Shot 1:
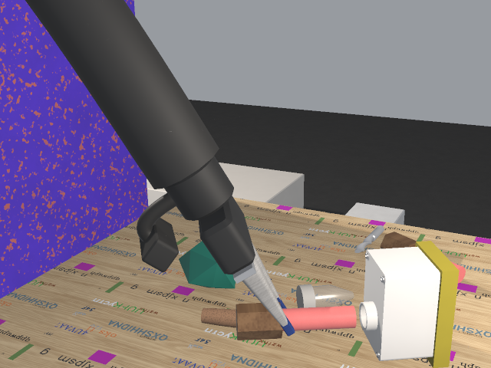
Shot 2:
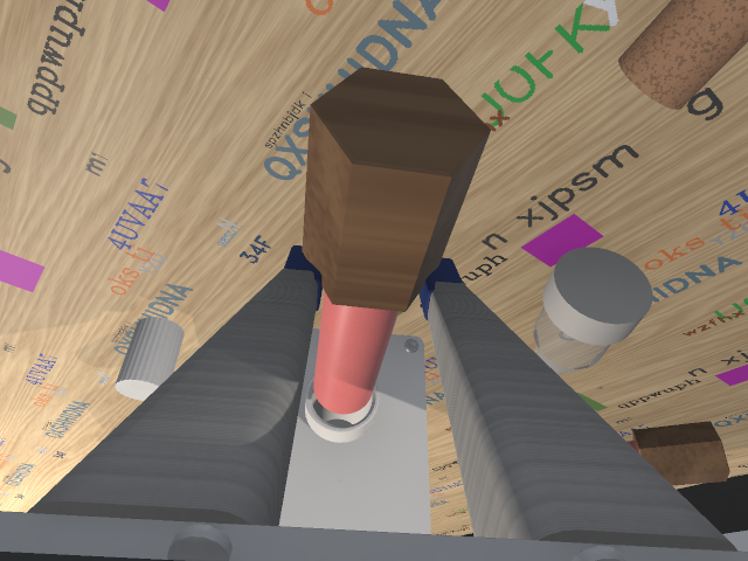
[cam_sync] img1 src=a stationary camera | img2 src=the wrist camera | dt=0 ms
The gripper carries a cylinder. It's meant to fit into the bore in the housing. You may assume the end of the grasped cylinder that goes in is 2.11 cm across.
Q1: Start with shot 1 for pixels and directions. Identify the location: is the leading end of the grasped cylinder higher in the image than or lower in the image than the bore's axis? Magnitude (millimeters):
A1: 0 mm
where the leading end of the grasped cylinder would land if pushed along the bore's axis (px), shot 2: (342, 396)
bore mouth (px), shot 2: (342, 395)
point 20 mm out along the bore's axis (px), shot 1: (342, 317)
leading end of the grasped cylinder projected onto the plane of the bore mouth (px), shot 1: (362, 316)
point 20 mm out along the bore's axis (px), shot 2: (345, 370)
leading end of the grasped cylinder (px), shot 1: (353, 316)
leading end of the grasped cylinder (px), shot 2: (343, 385)
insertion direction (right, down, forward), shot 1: [0.99, -0.05, 0.10]
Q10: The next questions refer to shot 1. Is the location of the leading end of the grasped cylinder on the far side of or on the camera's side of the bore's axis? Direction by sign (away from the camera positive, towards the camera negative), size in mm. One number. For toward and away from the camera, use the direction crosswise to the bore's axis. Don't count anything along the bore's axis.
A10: 0
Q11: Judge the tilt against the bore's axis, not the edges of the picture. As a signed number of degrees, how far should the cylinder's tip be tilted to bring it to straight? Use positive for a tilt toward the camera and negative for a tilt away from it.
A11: -2°
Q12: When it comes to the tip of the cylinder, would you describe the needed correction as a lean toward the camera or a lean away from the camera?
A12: Away
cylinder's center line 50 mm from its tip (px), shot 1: (302, 319)
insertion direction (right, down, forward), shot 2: [-0.10, 0.61, 0.79]
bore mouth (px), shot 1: (362, 316)
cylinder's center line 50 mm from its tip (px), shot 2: (360, 306)
